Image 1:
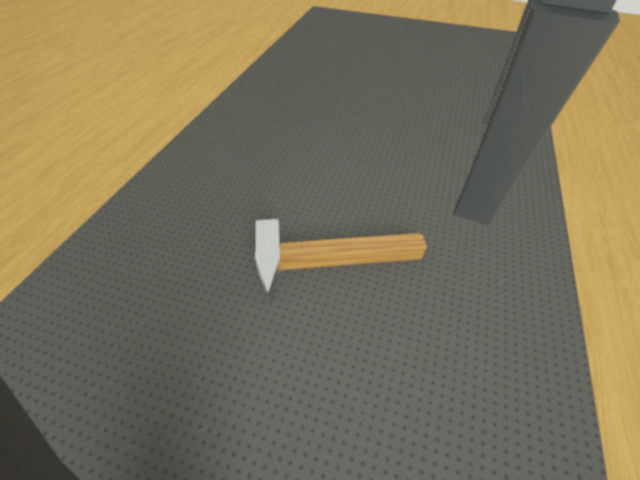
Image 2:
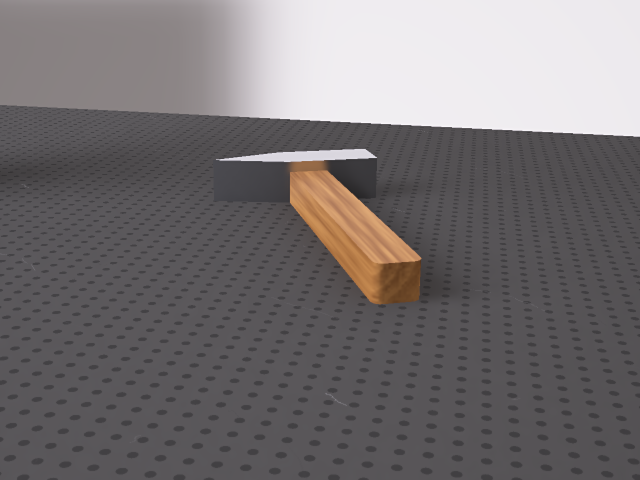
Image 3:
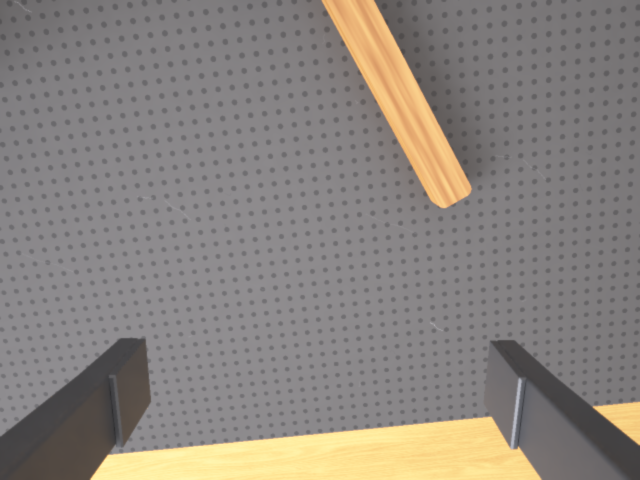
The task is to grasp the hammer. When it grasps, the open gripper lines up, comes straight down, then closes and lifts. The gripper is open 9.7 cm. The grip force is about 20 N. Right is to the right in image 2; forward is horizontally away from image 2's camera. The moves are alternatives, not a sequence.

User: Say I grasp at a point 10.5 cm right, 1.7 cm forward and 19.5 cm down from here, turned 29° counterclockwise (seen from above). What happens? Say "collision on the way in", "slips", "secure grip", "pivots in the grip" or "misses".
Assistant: pivots in the grip

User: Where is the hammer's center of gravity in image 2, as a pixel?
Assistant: [312, 180]

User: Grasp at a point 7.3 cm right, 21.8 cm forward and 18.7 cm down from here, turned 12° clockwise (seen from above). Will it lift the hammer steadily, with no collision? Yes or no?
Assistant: No
